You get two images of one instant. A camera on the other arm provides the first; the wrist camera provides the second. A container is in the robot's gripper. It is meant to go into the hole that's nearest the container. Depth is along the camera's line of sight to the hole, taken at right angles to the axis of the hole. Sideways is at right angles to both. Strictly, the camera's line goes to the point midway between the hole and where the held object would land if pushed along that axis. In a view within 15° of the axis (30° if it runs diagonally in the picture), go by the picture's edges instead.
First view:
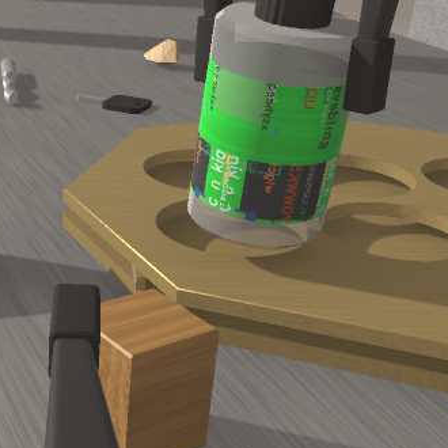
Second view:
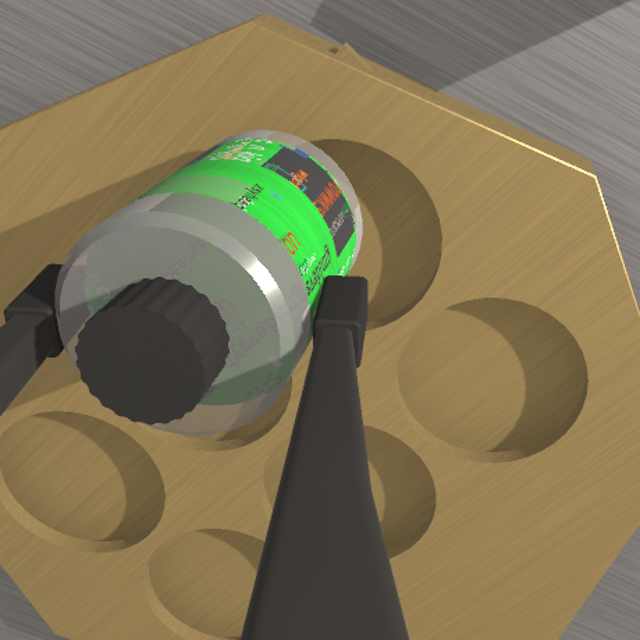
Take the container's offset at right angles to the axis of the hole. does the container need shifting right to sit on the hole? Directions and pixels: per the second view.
yes
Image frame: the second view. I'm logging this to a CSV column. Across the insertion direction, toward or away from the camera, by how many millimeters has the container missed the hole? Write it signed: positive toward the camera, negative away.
1.4
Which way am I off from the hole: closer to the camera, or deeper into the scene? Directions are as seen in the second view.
Closer to the camera.
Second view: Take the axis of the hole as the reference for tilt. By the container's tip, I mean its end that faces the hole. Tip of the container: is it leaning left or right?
Right.
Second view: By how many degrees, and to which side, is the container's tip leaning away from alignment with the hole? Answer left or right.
5 degrees, right
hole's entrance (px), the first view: (231, 224)
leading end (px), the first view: (253, 220)
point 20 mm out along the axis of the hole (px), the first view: (237, 170)
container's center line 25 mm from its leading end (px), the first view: (267, 148)
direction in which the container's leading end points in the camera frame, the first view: [-0.08, 0.84, 0.54]
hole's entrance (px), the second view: (338, 241)
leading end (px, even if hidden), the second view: (275, 218)
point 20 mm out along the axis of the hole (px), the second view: (326, 272)
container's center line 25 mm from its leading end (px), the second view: (242, 254)
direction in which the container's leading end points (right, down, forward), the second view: [0.12, -0.42, 0.90]
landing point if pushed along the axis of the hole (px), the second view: (282, 206)
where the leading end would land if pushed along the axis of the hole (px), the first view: (250, 243)
